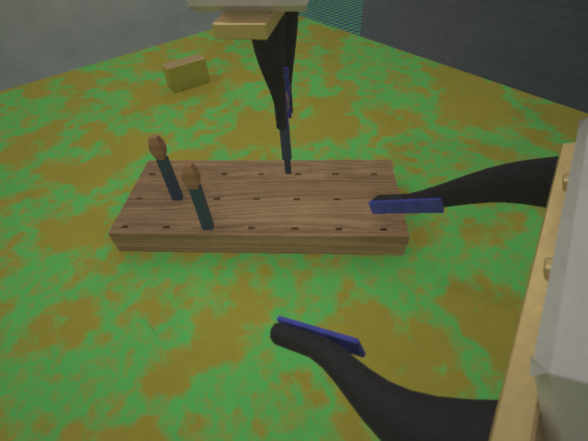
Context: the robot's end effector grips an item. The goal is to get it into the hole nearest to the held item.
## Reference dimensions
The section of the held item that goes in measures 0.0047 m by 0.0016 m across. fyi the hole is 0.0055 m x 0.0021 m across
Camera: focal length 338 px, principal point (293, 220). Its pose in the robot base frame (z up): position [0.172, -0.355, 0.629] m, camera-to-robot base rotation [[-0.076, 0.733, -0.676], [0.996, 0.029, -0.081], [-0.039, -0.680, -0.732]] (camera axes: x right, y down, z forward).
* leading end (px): (288, 173)
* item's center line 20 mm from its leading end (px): (286, 151)
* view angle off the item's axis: 51°
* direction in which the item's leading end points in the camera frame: [0.06, 0.68, 0.74]
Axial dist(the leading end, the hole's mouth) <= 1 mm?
yes
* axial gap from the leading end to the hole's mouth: 0.2 mm
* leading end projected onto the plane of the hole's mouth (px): (288, 173)
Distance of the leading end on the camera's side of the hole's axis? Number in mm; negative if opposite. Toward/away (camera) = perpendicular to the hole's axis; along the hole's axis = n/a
-0.9
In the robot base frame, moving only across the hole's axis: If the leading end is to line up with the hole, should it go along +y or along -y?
+y
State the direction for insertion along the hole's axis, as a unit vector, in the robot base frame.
[0.00, 0.00, -1.00]
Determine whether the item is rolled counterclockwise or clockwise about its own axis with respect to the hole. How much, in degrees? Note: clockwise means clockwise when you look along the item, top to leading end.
Can't tell exactly from this view: somewhere between 16° clockwise and 42° counterclockwise. I'd look again from closer, or from another side.
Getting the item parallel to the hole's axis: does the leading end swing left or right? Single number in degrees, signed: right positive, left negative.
-1
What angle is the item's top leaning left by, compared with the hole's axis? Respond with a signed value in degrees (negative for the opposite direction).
+1
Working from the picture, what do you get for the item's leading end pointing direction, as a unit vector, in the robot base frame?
[-0.01, 0.02, -1.00]
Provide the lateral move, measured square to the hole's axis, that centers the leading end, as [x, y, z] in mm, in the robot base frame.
[0.1, 7.3, 0.0]
